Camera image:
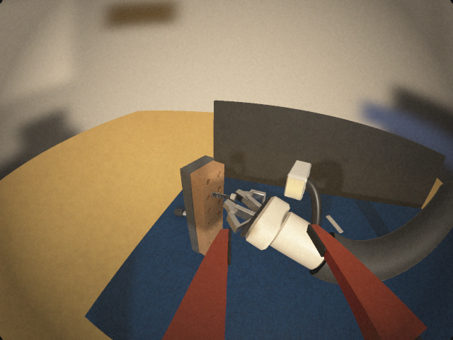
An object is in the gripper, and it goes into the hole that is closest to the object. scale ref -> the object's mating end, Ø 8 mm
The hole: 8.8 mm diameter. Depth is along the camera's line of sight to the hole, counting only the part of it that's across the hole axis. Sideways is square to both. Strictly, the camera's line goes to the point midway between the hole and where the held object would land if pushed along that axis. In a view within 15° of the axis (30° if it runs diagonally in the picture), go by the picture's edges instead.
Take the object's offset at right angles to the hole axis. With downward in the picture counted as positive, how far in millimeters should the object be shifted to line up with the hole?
+6.8 mm
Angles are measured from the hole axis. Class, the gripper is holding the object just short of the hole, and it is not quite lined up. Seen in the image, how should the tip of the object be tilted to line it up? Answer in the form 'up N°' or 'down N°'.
up 11°
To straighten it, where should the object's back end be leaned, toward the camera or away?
It should be leaned toward the camera.
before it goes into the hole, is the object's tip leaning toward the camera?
yes
